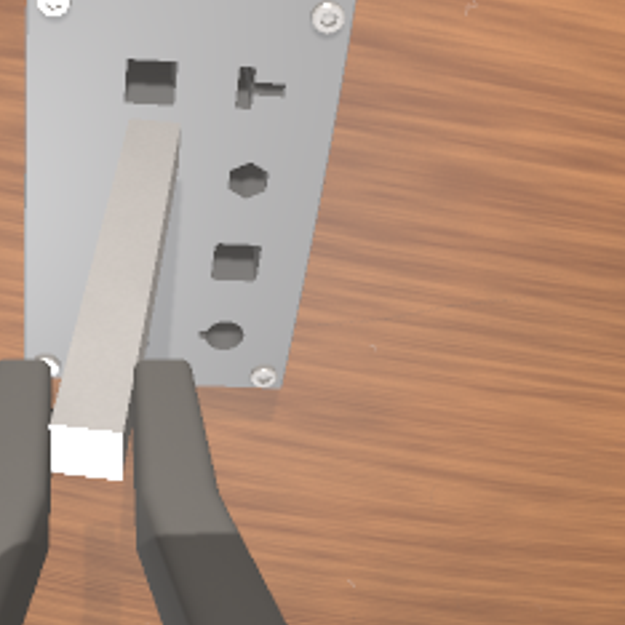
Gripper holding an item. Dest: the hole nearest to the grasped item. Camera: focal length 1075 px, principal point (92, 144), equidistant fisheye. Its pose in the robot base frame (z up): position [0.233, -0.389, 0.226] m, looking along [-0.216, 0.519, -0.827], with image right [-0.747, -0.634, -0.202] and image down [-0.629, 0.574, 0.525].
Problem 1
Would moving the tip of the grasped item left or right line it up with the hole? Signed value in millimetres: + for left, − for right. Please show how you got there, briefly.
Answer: Tip at (154, 142), hole at (150, 82)
Gap along the axis ≈ 19.4 mm
Pushed straight in, it lands at (153, 91)
Its miss has a component of 2.9 px right
Scale that way ≈ 4.88 px/mm
Offset = 2.9 / 4.88 = 0.6 mm
Answer: 0.6
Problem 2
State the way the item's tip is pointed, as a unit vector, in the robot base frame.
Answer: [0.04, 0.02, -1.00]
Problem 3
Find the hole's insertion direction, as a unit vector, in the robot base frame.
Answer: [0.13, 0.10, -0.99]
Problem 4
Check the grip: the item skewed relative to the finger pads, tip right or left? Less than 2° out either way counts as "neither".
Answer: Right
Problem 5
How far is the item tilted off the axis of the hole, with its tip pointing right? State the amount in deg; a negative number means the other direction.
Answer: 7
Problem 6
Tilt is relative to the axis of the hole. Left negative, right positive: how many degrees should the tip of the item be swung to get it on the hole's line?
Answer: -7°
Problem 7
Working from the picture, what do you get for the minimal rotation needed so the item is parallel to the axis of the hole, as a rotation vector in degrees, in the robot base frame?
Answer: [4, -5, 0]
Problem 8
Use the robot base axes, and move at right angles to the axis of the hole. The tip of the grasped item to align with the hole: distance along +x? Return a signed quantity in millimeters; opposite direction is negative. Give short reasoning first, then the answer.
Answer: Move right ≈ -0.6 mm, along [-0.73, -0.67, -0.16]
Move farther from the camera ≈ -2.1 mm, along [-0.67, 0.74, -0.01]
x: -0.6 × -0.73 + -2.1 × -0.67 = 1.8 mm
Answer: 1.8
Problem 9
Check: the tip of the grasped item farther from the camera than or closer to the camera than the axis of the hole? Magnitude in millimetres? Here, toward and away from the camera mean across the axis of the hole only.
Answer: 2.1 mm farther
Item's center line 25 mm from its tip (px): (137, 220)
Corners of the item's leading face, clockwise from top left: (129, 118), (180, 122), (178, 166), (128, 161)
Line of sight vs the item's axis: 33°
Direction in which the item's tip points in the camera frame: [0.16, -0.54, 0.83]
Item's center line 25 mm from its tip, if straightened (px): (155, 221)
